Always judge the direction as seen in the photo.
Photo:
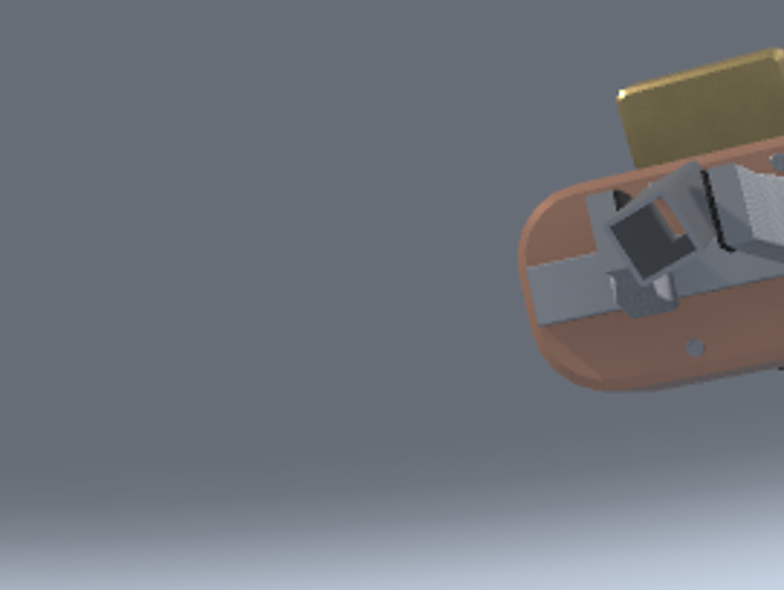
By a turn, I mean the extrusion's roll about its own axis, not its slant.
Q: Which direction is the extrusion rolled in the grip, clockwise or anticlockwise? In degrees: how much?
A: 18° anticlockwise

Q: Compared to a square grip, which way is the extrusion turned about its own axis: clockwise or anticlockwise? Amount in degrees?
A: 18° anticlockwise
